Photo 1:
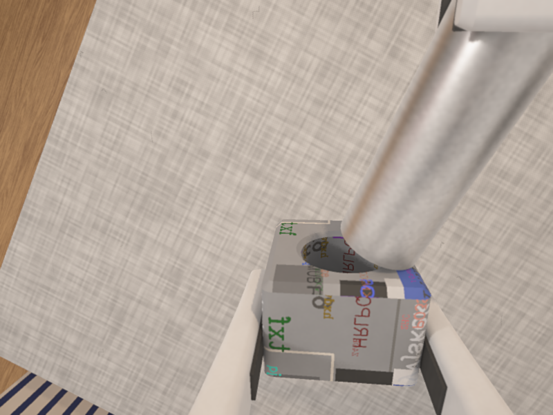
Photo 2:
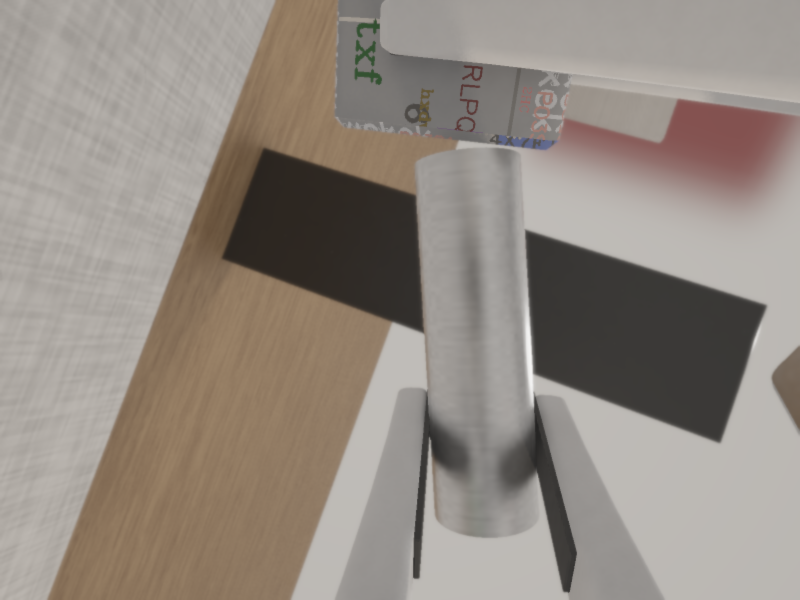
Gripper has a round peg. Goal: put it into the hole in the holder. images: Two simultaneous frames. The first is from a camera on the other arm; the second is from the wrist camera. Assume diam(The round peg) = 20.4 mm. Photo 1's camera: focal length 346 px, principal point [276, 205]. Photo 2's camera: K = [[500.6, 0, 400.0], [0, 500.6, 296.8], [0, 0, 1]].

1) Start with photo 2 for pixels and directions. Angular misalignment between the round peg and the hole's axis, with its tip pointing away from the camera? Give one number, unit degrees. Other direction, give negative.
20.2
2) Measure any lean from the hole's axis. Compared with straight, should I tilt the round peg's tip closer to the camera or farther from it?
Closer to the camera.
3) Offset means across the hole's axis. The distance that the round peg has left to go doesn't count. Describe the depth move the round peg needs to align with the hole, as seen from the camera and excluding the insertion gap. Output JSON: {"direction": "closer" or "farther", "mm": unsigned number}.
{"direction": "farther", "mm": 9}
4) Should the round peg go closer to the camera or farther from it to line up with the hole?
Farther
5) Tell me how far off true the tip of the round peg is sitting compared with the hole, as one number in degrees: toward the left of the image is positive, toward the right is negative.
10.5°
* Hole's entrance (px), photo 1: [342, 249]
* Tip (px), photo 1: [378, 239]
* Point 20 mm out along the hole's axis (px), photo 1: [347, 176]
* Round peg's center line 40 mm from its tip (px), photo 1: [471, 84]
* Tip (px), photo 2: [466, 161]
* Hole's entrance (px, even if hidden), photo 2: [464, 134]
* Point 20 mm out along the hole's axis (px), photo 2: [452, 228]
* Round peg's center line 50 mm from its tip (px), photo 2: [480, 417]
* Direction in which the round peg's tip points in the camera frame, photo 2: [-0.06, -1.00, -0.03]
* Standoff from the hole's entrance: 4 mm
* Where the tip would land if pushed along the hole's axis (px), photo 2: [470, 138]
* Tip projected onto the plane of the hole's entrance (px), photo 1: [377, 255]
